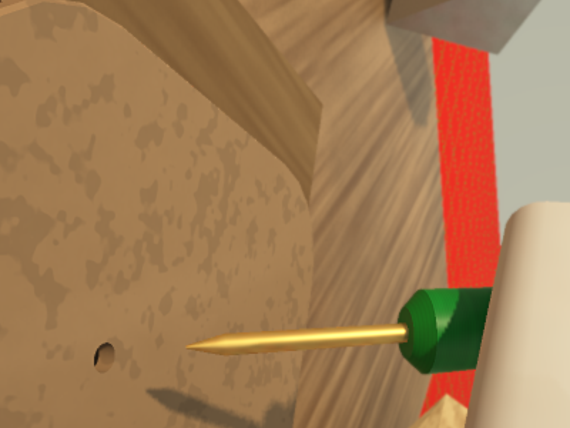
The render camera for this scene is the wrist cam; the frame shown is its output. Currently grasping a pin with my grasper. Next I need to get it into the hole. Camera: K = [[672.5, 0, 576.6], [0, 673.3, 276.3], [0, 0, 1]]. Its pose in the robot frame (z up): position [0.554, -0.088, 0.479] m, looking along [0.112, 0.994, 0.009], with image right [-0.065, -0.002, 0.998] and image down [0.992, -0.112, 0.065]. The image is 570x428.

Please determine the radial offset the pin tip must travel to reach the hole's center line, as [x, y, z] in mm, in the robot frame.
[1.9, 1.2, 0.0]
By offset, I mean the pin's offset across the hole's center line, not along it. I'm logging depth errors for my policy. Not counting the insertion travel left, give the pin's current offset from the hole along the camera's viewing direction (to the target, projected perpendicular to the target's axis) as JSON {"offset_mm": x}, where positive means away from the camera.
{"offset_mm": -2}
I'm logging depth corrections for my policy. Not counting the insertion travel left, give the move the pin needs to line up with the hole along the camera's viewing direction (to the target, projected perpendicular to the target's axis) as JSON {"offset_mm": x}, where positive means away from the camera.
{"offset_mm": 2}
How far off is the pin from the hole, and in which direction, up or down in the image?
2 mm up
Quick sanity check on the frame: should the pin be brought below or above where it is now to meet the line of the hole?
Below
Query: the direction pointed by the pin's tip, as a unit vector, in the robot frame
[0.01, -0.54, -0.84]
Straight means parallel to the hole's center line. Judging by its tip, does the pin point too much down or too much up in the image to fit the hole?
down
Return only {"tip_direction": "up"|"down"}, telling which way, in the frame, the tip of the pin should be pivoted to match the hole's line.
{"tip_direction": "up"}
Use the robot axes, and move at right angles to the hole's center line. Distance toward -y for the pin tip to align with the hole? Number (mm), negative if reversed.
-1
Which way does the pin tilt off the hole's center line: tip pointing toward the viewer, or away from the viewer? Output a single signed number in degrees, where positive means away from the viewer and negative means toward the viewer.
-32
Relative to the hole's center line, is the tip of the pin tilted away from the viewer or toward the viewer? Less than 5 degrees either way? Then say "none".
Toward
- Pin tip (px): [185, 347]
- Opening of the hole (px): [104, 357]
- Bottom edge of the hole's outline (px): [102, 373]
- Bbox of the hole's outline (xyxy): [93, 342, 114, 373]
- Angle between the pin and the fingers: 117 degrees
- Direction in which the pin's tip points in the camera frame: [-0.84, 0.02, -0.54]
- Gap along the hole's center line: 9 mm
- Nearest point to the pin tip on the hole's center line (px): [192, 363]
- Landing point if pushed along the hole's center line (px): [96, 341]
